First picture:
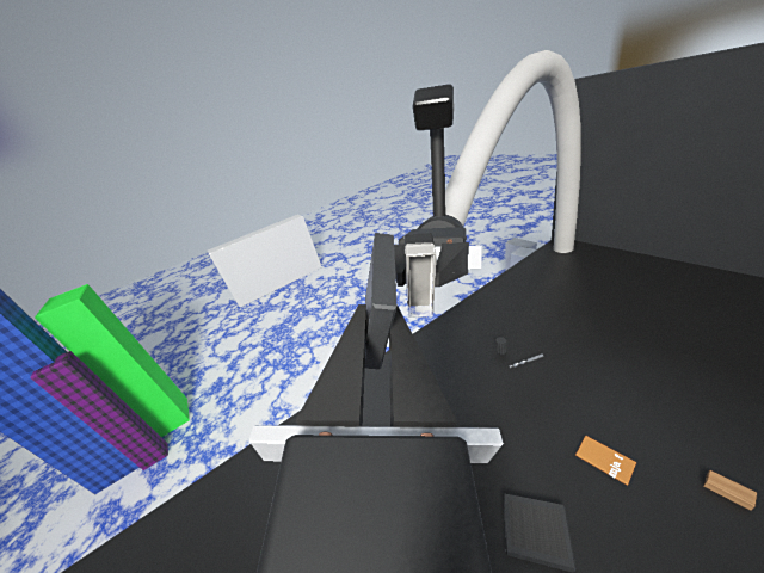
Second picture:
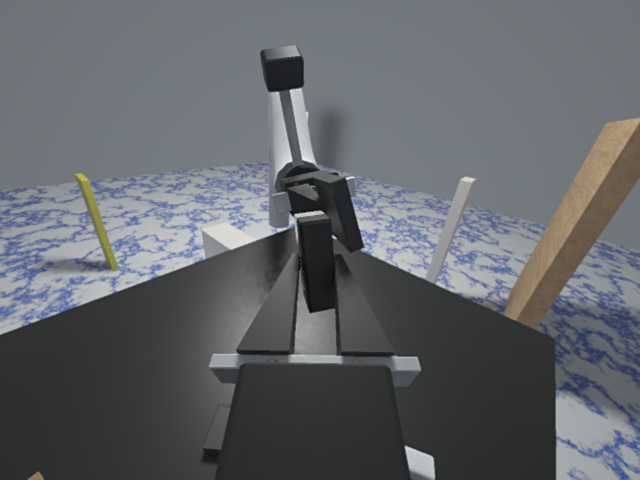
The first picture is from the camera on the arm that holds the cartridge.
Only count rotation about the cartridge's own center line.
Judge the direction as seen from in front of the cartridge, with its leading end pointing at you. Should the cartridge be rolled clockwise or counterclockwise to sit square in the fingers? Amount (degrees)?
7° clockwise
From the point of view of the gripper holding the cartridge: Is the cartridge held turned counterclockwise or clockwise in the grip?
Clockwise
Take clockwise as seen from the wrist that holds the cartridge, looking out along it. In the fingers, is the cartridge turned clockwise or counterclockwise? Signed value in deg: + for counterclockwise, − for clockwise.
-7
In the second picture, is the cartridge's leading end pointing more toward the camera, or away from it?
Toward
